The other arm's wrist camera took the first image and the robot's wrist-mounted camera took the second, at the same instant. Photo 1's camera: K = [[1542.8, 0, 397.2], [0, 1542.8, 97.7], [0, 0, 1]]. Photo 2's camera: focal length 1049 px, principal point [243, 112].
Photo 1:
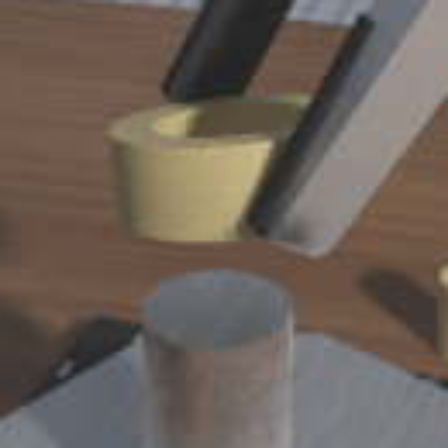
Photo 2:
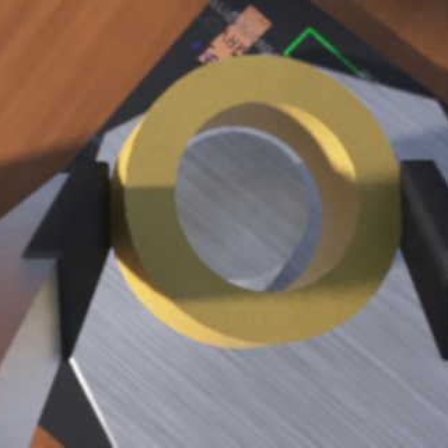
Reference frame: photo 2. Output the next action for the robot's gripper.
Tilt the gripped ring's upper end 14 degrees left, pivoting on its leading end. Shift the gripped ring 4.2 mm up in the image. Then slide it straight on.
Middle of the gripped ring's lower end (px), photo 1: [240, 208]
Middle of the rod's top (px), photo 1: [217, 308]
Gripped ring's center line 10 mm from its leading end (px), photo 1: [235, 149]
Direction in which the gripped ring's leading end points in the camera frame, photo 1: [0.06, 0.98, 0.19]
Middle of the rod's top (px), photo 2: [234, 204]
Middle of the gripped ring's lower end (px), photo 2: [239, 212]
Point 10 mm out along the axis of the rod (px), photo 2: [236, 194]
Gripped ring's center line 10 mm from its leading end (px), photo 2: [258, 200]
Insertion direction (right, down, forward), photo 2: [-0.04, 0.26, 0.97]
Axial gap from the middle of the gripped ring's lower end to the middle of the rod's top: 18.1 mm
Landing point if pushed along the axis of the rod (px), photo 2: [235, 229]
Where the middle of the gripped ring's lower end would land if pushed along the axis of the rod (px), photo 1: [240, 302]
